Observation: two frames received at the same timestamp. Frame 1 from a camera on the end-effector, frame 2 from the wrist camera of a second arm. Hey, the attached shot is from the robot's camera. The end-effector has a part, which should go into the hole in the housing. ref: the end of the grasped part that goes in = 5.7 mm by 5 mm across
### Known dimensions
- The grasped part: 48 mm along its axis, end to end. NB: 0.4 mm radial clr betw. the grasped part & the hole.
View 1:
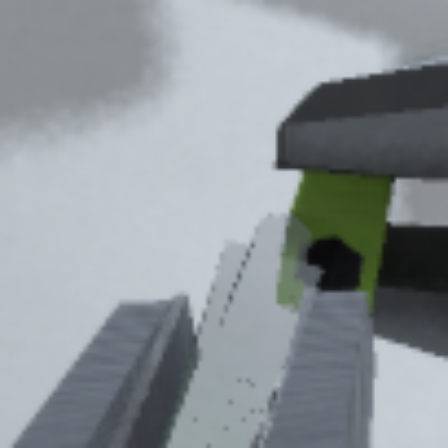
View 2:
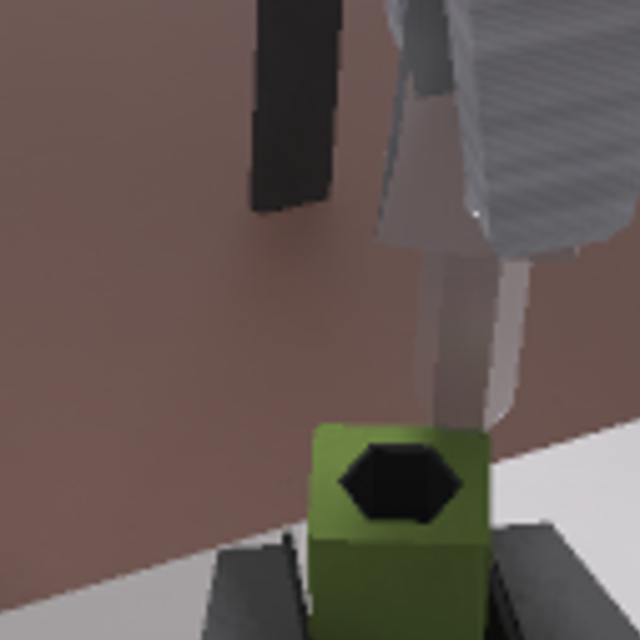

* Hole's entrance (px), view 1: [329, 267]
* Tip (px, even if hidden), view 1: [284, 235]
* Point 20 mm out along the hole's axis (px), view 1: [302, 373]
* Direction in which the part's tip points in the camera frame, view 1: [0.00, -0.41, 0.91]
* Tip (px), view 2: [461, 408]
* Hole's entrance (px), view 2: [400, 482]
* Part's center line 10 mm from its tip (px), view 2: [474, 278]
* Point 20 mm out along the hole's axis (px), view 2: [407, 212]
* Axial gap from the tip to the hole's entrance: 1.7 mm
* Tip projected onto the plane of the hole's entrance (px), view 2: [460, 428]
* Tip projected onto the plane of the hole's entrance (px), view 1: [287, 227]
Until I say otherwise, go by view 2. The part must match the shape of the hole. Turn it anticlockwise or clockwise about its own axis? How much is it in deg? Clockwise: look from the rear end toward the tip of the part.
Anticlockwise, 7 degrees
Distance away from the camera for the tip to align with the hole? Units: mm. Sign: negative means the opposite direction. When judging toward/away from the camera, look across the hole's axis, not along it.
-4.7
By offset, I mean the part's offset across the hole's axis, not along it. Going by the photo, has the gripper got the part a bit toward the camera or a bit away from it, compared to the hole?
A bit away from the camera, 4.7 mm.
